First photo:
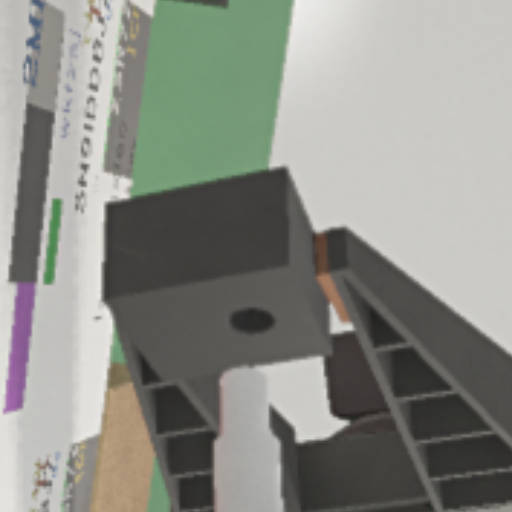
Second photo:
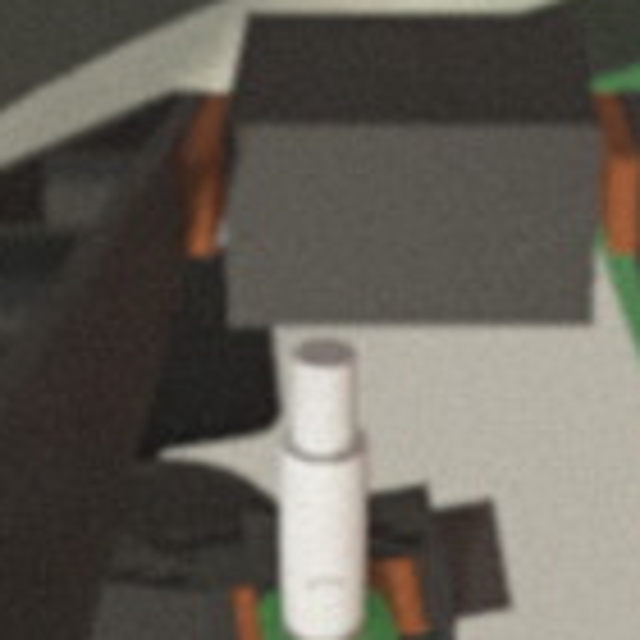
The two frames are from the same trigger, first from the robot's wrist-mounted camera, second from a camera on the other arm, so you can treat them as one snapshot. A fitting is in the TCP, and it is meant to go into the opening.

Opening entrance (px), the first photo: (251, 321)
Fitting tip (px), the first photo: (243, 378)
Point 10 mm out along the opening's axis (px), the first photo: (251, 373)
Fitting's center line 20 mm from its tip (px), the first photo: (248, 500)
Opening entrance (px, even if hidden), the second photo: (353, 250)
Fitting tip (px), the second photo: (324, 352)
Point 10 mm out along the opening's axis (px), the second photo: (354, 342)
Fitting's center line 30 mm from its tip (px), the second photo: (323, 583)
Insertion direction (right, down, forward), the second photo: [0.00, -0.92, -0.39]
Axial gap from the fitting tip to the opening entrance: 20.9 mm
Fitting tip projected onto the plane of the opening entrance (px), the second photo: (320, 175)
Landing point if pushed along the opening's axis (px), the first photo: (242, 260)

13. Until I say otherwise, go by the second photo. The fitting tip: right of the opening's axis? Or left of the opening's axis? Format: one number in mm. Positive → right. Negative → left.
-3.1

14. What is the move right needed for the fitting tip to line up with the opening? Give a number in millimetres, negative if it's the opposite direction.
3.1

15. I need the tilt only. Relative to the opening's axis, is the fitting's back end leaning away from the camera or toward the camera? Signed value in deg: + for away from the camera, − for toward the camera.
0

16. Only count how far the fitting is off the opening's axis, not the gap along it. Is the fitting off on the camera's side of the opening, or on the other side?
the other side

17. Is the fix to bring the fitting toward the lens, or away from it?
Toward the lens, 17.4 mm.

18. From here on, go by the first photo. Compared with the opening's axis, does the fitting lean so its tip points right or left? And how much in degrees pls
Left, 1°
